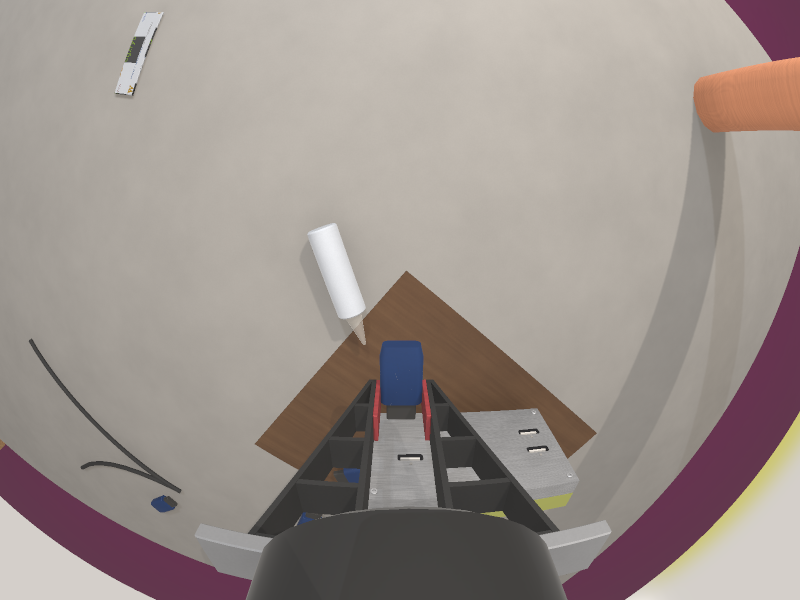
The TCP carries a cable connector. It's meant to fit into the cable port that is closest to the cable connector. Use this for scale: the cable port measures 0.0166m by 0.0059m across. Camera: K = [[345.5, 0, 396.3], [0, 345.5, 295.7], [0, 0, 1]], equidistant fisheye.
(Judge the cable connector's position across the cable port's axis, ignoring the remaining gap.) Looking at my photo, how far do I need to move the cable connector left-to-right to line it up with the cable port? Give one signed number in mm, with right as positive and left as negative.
+7.6 mm

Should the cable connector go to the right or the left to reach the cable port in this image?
The right

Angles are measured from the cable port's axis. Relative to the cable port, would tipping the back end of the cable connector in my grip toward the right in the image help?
Yes

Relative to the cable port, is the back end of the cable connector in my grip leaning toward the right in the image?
No

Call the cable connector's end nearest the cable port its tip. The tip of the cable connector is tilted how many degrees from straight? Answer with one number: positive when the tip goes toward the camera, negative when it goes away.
+4°

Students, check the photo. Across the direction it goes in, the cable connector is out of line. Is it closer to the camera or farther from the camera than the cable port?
Closer
